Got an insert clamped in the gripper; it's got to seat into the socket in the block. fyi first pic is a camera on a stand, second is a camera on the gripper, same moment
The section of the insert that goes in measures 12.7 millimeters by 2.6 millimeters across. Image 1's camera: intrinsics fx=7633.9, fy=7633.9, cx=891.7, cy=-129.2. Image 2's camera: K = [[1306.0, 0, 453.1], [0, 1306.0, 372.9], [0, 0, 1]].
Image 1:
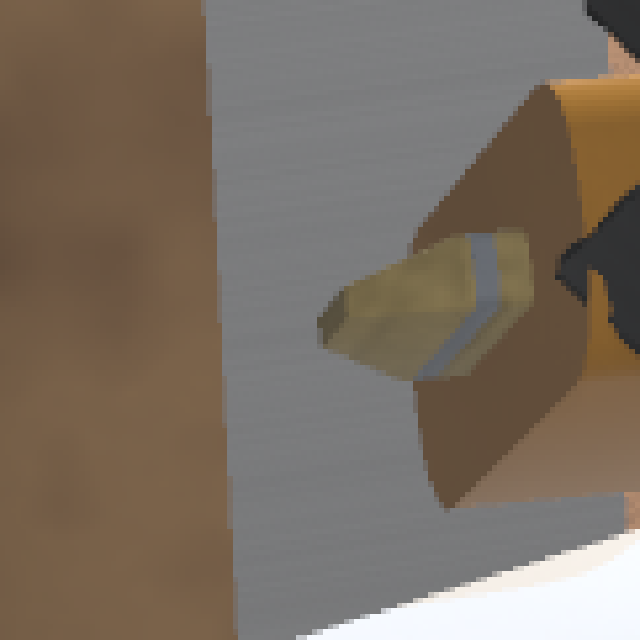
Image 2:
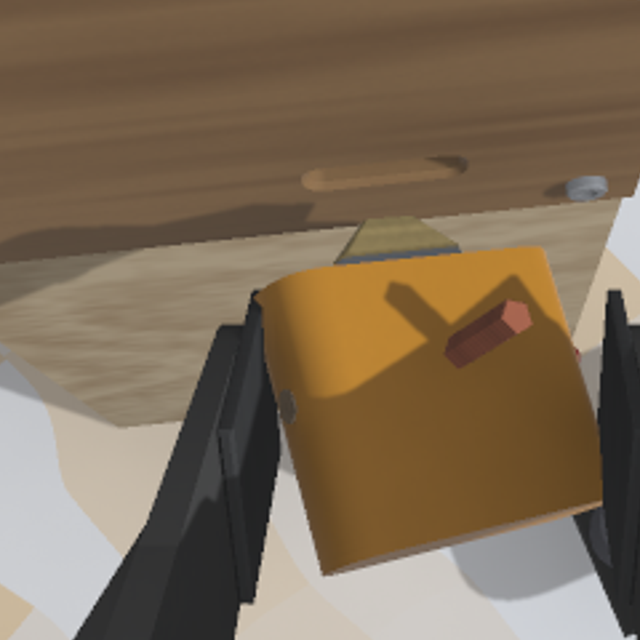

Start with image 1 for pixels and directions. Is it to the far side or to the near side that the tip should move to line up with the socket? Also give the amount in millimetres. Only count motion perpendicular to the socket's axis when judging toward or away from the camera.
0.5 mm to the far side
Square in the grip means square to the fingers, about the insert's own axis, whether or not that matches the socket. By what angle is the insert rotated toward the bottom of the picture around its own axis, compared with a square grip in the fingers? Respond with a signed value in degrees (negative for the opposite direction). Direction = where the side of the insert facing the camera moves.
-31
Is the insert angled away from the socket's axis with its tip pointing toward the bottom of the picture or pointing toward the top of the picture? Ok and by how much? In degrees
1° down
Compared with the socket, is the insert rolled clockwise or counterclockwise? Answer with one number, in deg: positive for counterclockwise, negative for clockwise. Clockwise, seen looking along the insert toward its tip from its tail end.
-30
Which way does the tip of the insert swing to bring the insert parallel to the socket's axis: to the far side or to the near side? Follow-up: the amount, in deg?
10° to the far side
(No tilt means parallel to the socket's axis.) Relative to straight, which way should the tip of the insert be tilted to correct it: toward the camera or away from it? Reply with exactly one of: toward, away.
away
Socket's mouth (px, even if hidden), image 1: (191, 349)
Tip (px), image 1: (332, 317)
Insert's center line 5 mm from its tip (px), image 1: (474, 305)
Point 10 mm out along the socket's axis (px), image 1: (481, 331)
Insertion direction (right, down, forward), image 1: [-0.99, 0.06, -0.11]
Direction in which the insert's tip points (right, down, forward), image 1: [-0.96, 0.07, -0.27]
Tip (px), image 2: (387, 219)
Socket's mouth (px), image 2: (385, 173)
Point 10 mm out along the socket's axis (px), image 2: (396, 275)
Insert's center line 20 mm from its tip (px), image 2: (446, 426)
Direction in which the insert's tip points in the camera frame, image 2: [-0.27, -0.94, 0.18]
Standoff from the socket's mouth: 4.9 mm
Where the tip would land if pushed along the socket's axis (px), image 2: (382, 170)
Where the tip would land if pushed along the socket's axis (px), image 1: (190, 326)
